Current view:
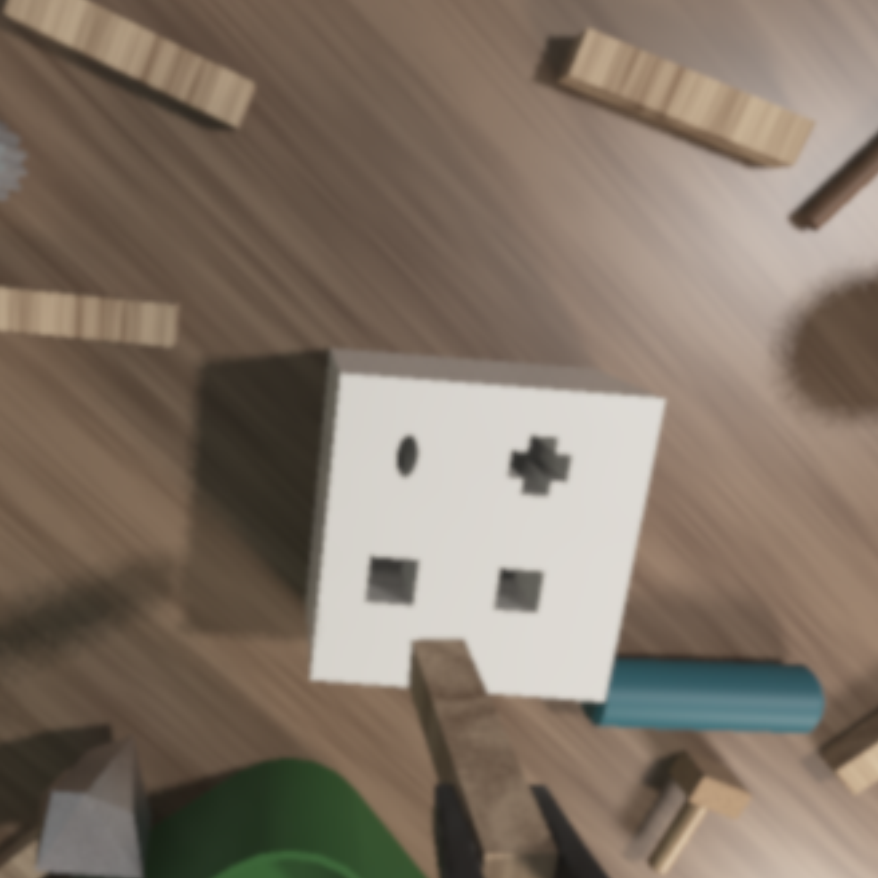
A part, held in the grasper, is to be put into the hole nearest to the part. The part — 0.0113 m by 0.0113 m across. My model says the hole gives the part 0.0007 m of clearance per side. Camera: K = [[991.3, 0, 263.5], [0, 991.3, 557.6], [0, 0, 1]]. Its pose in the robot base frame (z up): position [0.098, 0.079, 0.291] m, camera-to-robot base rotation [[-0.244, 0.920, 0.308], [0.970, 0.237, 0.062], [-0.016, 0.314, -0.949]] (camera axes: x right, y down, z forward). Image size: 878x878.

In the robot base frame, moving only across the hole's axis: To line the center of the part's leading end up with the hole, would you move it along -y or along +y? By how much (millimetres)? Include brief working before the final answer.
Move right ≈ -3.7 mm, along [-0.56, 0.83, 0.00]
Move to the far side ≈ -4.9 mm, along [0.83, 0.56, 0.00]
y: -3.7 × 0.83 + -4.9 × 0.56 = -5.8 mm
Final answer: 5.8 mm -y

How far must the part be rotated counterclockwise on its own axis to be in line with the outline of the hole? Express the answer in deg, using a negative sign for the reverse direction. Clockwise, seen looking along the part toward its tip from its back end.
-4

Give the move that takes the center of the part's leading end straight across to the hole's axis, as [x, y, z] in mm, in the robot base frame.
[-2.0, -5.8, 0.0]

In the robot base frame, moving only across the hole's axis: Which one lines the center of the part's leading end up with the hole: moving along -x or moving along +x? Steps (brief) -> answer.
Move right ≈ -3.7 mm, along [-0.56, 0.83, 0.00]
Move to the far side ≈ -4.9 mm, along [0.83, 0.56, 0.00]
x: -3.7 × -0.56 + -4.9 × 0.83 = -2.0 mm
Final answer: -x

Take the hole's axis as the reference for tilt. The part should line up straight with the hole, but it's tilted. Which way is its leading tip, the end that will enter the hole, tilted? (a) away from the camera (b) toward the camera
b

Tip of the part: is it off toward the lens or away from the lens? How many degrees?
Toward the lens, 9°

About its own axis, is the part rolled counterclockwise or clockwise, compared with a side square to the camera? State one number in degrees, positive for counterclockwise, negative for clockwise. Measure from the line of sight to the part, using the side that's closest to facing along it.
-22

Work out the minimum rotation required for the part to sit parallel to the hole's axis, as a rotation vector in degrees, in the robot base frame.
[5, -7, 0]

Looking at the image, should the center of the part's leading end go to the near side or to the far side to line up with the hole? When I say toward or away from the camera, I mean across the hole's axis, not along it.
near side

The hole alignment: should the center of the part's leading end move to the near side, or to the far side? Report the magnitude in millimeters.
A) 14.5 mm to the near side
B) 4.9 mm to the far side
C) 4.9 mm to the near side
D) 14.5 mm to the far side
C

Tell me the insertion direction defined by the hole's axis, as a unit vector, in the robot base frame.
[0.00, 0.00, -1.00]
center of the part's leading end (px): (435, 661)
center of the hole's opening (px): (391, 581)
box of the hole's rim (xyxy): [364, 555, 419, 606]
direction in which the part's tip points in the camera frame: [-0.04, -0.44, 0.90]
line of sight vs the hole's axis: 21 deg
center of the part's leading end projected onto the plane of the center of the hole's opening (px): (411, 593)
